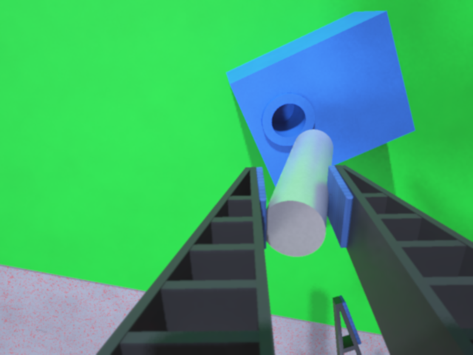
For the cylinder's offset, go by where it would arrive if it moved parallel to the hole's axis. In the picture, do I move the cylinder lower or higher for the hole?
Move it lower in the picture.
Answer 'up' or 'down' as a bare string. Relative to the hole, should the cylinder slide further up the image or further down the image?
down
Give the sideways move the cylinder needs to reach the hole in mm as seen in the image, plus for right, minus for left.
+2.6 mm
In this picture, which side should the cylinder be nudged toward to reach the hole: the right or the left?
It should be nudged toward the right.
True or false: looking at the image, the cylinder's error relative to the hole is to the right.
False
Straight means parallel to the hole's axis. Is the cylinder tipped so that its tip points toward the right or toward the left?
Its tip points toward the right.
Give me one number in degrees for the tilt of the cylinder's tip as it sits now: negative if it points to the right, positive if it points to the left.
-19°
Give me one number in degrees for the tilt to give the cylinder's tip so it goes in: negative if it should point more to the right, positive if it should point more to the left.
+19°
